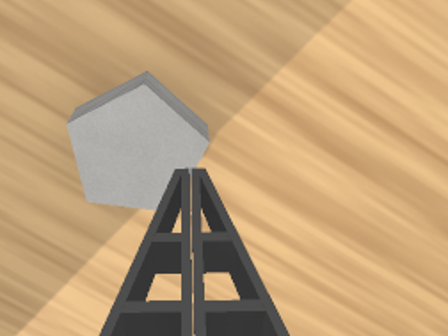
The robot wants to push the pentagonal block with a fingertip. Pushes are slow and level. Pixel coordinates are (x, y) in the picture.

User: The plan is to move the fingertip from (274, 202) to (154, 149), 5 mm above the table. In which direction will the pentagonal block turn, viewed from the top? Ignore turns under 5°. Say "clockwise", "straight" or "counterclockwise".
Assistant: straight
